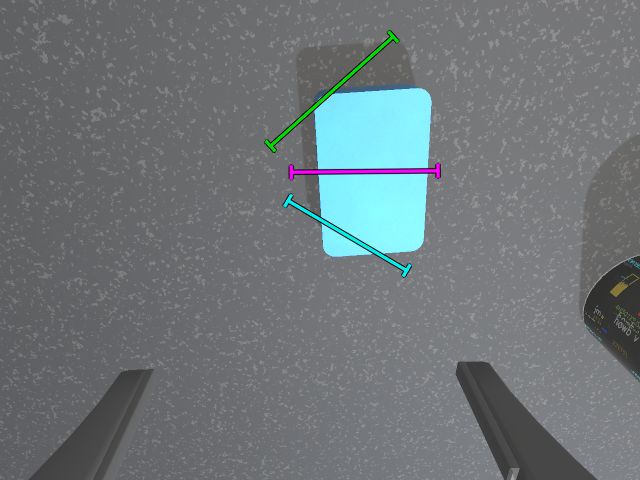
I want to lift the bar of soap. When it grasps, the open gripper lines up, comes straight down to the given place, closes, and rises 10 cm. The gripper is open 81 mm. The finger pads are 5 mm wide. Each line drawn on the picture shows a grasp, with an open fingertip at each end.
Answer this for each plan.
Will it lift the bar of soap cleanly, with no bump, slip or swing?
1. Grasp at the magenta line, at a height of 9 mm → Yes
